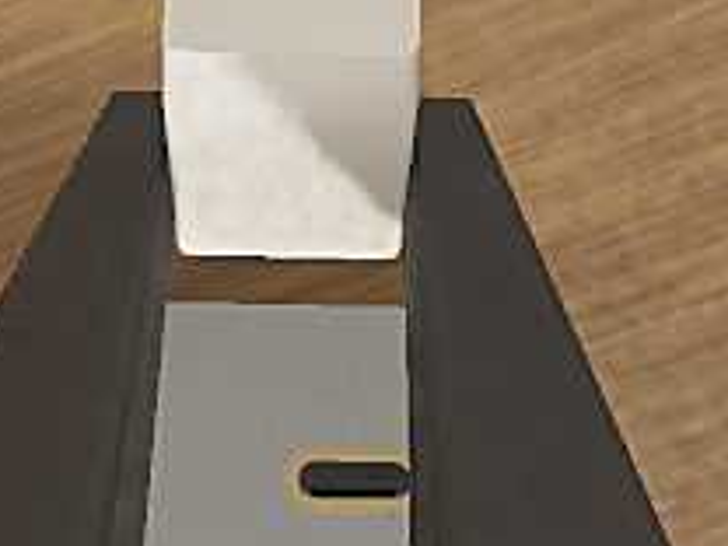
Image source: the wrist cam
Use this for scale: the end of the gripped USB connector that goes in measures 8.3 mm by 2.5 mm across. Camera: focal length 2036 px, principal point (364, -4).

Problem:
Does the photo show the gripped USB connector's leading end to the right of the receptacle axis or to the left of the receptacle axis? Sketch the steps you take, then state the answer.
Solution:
Tip at (289, 245), receptacle at (354, 480)
Gap along the axis ≈ 36.8 mm
Pushed straight in, it lands at (288, 448)
Its miss has a component of 67.5 px left
Scale that way ≈ 13.09 px/mm
Offset = 67.5 / 13.09 = 5.2 mm
Final answer: left
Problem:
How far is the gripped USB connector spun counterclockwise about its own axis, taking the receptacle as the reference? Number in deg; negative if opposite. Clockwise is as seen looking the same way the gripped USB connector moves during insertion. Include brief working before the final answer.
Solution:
Across its tip, its midline runs from (222, 244) to (356, 247)
Matched to the receptacle, that would run from (222, 244) to (356, 247)
So it's rolled about 0°
Final answer: 0
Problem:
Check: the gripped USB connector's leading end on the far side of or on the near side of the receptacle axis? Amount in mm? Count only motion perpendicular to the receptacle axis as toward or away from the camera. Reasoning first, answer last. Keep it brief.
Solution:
Tip at (289, 245), receptacle at (354, 480)
Gap along the axis ≈ 36.8 mm
Pushed straight in, it lands at (288, 448)
Its miss has a component of 29.1 px to the far side
Scale that way ≈ 12.71 px/mm
Offset = 29.1 / 12.71 = 2.3 mm
Final answer: 2.3 mm to the far side
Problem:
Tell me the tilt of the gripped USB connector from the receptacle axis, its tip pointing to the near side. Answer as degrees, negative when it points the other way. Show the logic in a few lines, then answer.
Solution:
Tip at (289, 245)
20 mm back along its center line: (291, 86)
If it were straight, that would be at (290, 86)
The difference has a component of 0.5 px to the near side
At about 16.51 px/mm, that's 0.5 / 16.51 = 0.0 mm
Its back end leans asin(0.0 / 20) = 0° that way
Final answer: 0
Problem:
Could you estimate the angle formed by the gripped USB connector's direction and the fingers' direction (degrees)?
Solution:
66
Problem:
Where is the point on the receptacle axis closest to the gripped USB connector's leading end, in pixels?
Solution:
(372, 283)
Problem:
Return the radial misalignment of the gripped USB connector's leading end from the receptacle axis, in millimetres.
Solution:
5.6
